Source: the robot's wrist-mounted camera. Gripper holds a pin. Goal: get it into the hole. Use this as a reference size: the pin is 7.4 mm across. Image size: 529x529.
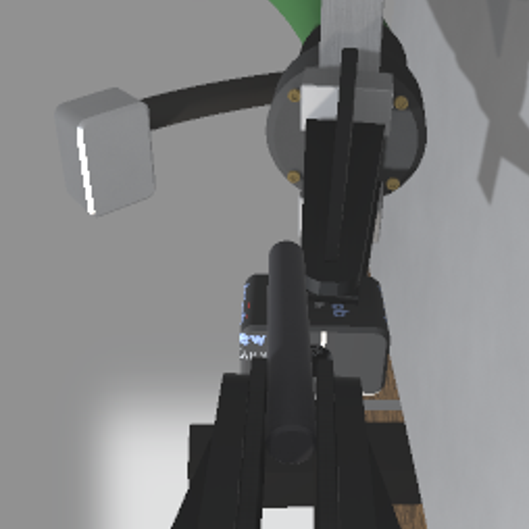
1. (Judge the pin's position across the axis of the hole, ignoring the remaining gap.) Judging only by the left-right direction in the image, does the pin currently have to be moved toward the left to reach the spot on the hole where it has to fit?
No
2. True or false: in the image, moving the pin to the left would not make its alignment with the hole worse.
False
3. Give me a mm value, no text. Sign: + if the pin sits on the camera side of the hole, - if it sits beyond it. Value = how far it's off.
29.1
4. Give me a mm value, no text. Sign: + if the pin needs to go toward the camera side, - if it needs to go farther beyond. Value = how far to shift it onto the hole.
-29.1
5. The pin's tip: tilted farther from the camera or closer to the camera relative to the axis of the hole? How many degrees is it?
farther, 2.6 degrees
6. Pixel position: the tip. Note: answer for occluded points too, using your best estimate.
[286, 255]
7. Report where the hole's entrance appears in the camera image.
[313, 361]
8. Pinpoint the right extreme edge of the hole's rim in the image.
[333, 360]
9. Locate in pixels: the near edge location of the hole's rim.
[313, 344]
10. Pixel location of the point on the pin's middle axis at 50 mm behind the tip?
[290, 399]
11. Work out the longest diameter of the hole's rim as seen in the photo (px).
41 px
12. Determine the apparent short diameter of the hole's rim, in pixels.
32 px
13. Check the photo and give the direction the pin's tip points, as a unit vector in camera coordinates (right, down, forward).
[-0.01, -0.63, 0.78]
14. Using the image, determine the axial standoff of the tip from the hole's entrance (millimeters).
1.7 mm
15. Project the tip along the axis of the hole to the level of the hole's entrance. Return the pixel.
[286, 251]
